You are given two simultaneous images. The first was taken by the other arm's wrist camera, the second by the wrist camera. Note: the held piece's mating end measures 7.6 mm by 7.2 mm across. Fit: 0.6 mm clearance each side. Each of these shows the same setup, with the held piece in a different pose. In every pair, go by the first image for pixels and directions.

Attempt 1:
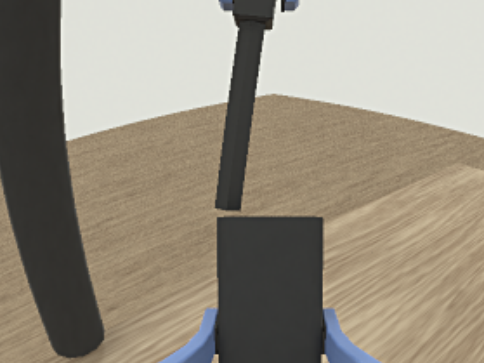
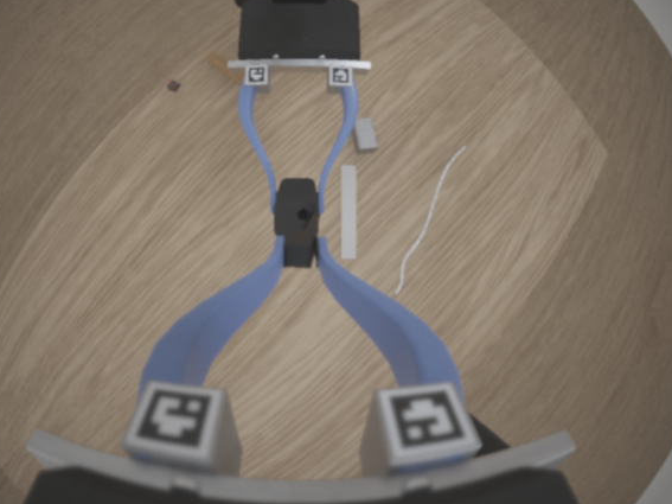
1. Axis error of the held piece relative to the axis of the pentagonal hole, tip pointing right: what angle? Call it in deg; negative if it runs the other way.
-7
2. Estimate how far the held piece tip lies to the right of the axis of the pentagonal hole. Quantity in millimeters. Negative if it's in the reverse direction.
-7.7
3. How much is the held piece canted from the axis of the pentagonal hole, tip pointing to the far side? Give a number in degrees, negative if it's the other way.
8

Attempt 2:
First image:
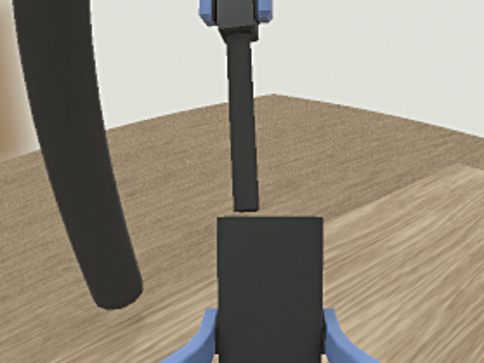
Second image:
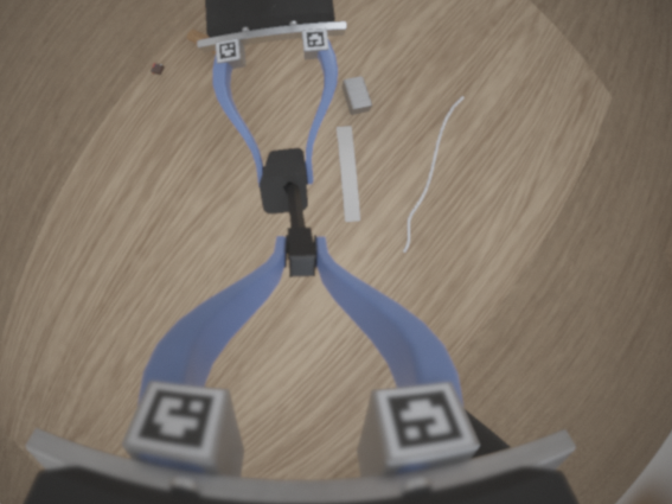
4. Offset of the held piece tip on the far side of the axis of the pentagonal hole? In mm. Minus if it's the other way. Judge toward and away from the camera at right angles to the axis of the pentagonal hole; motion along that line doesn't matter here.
-0.3
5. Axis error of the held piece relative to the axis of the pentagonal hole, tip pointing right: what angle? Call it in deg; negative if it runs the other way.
3
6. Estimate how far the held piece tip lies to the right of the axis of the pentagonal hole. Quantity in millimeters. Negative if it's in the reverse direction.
-2.0
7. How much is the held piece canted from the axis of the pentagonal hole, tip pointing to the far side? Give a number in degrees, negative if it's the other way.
-3

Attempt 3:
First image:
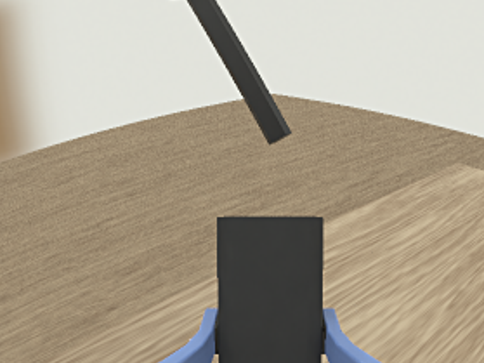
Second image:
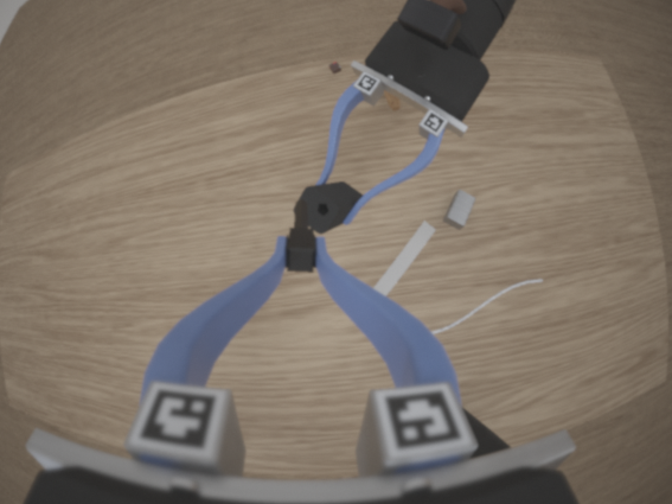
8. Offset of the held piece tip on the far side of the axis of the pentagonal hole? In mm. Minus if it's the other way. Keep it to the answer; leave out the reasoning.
-2.4
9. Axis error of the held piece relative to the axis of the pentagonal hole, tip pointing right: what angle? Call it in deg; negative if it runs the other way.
28
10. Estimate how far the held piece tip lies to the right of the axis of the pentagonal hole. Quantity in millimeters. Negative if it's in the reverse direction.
7.5
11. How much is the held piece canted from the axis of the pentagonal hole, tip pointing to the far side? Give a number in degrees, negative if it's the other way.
6

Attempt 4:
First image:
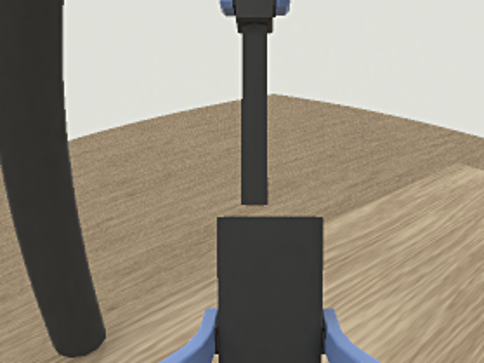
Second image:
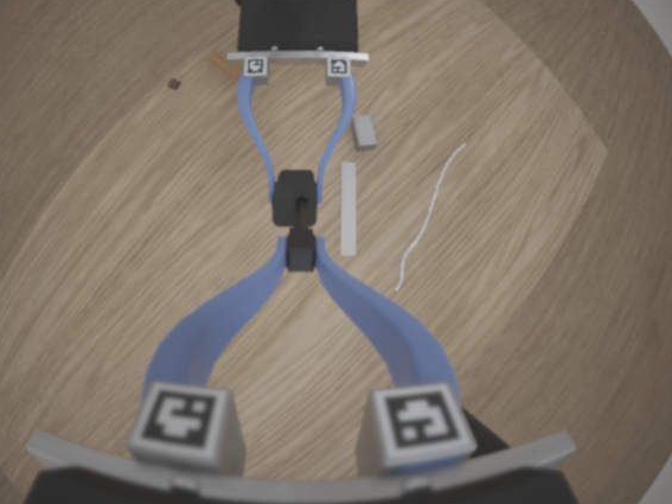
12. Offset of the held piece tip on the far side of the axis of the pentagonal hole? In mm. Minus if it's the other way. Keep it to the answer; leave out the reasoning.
-0.1
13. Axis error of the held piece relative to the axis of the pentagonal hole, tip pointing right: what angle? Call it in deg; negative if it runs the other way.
0
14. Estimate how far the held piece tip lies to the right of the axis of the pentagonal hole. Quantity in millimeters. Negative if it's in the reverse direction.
0.1
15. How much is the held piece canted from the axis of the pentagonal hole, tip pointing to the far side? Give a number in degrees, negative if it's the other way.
0

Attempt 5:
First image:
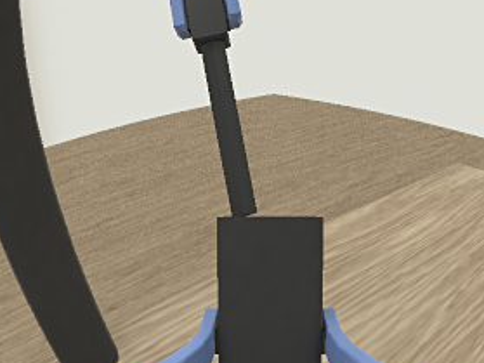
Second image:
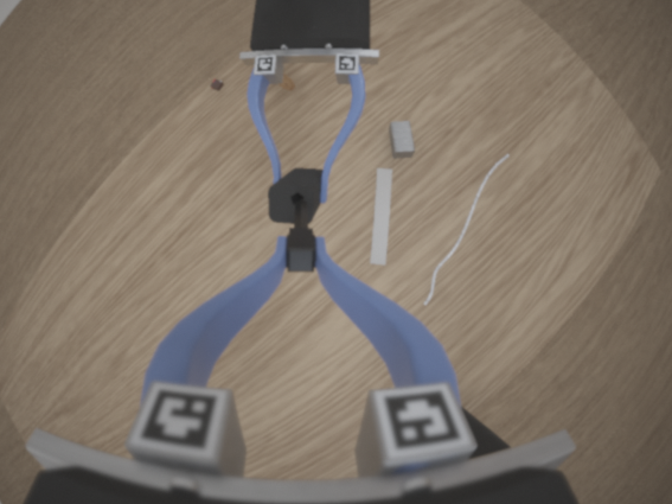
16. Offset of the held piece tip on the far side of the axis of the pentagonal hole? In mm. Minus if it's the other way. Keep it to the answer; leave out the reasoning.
3.1
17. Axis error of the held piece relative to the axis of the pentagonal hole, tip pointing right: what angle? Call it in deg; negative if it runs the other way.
11
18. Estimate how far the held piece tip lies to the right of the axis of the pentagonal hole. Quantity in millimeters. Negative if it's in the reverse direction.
-2.7
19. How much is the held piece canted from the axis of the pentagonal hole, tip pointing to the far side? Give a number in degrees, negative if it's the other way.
-1
